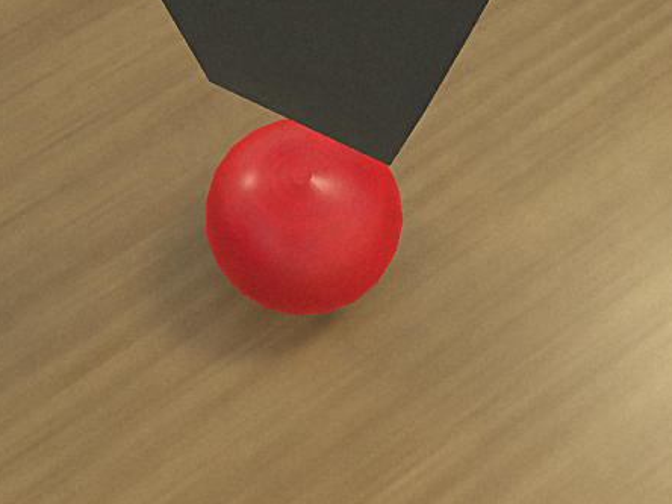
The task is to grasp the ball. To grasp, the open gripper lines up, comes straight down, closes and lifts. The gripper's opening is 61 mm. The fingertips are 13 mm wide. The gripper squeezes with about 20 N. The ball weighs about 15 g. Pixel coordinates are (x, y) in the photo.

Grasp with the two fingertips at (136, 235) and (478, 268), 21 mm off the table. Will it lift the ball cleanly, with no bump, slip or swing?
Yes.
